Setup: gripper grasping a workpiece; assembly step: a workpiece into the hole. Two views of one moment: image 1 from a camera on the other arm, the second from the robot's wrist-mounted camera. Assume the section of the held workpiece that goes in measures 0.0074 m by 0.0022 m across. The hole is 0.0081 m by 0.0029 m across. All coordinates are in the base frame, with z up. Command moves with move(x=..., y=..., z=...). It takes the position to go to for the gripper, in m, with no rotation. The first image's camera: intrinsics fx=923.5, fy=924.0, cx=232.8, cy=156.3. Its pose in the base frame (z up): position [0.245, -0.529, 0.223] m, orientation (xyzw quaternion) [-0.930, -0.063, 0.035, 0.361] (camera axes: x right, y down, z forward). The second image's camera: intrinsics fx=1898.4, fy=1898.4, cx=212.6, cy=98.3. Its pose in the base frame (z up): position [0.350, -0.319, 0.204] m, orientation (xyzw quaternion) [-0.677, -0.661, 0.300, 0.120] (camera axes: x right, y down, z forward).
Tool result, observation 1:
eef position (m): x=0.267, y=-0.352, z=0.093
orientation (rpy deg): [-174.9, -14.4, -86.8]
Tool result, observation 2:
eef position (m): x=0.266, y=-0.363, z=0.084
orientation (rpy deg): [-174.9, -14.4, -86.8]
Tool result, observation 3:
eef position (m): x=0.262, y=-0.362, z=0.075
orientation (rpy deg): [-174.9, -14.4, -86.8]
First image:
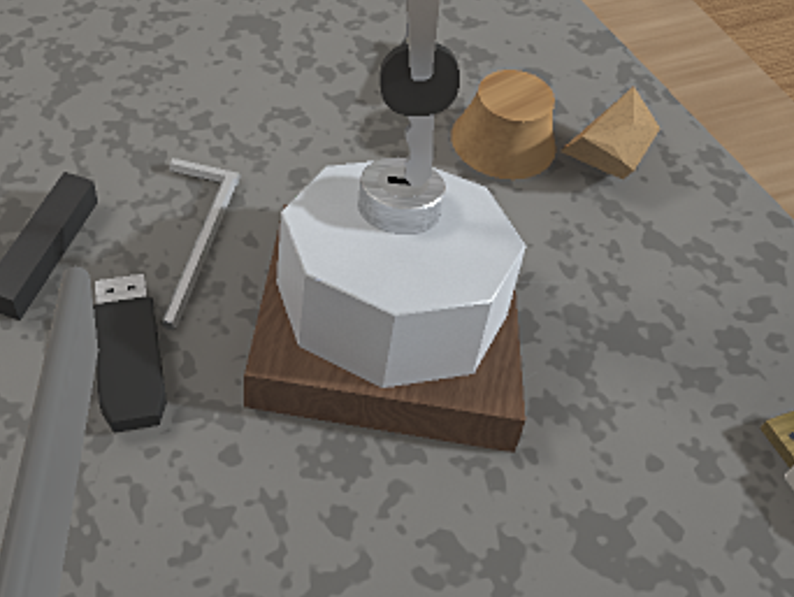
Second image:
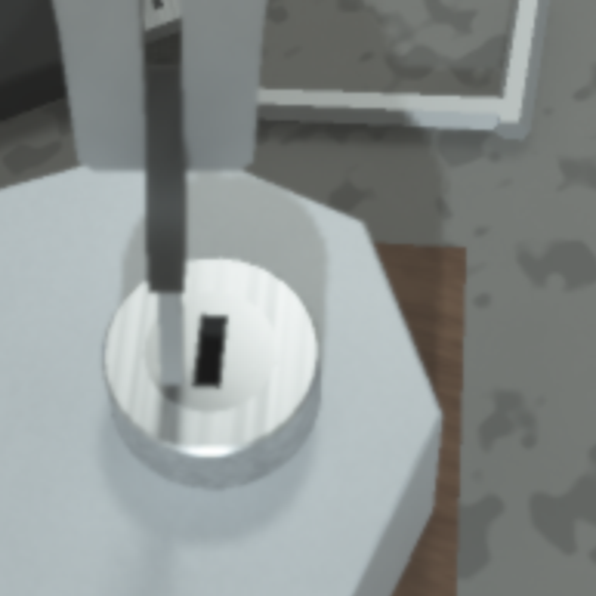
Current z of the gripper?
0.075

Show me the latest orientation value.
[-174.9, -14.4, -86.8]

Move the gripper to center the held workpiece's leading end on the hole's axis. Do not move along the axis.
move(x=0.259, y=-0.359, z=0.074)

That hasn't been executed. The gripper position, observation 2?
x=0.266, y=-0.363, z=0.084
